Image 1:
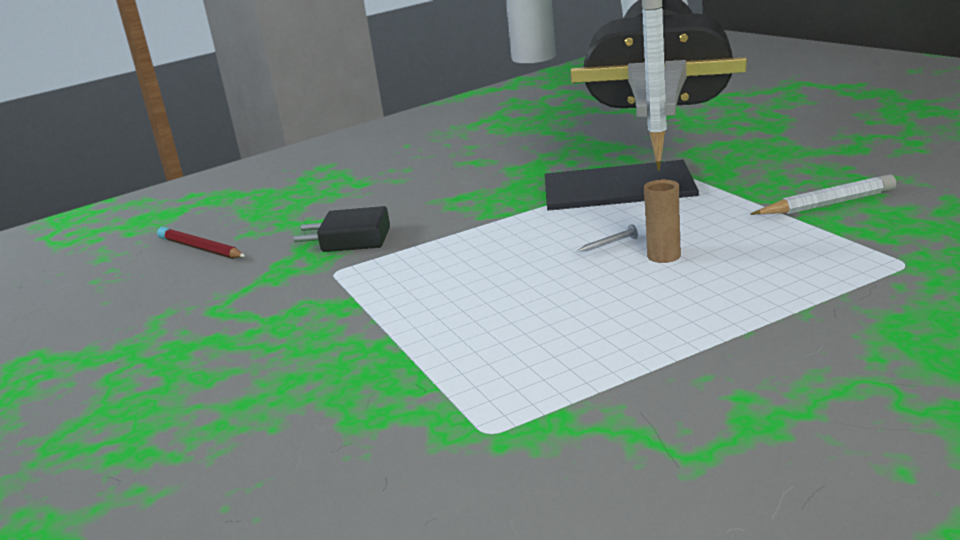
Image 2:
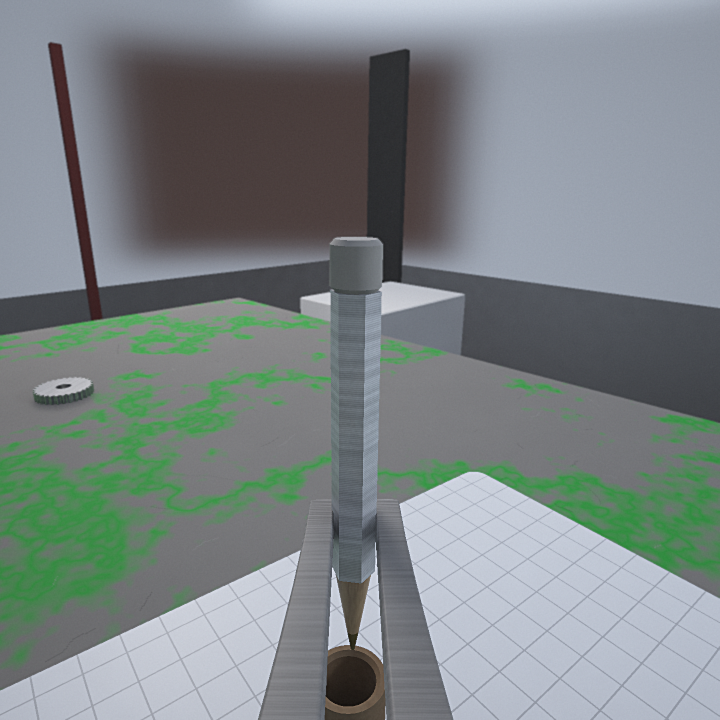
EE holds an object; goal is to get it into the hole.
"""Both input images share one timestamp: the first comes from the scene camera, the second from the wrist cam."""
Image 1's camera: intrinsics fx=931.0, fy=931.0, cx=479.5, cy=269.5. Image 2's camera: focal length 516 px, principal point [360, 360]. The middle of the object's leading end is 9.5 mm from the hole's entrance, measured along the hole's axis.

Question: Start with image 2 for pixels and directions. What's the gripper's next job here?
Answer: It's lined up and straight, so guide it straight in.
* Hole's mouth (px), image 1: [661, 185]
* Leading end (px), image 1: [658, 170]
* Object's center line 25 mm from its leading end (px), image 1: [657, 128]
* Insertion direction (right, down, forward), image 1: [0.12, 0.90, 0.43]
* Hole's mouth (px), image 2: [348, 676]
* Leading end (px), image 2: [352, 648]
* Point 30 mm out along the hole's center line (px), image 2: [349, 582]
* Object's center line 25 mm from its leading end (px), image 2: [353, 566]
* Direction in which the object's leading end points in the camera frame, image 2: [-0.01, 0.95, 0.31]
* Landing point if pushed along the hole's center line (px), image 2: [352, 676]
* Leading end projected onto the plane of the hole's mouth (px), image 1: [659, 185]
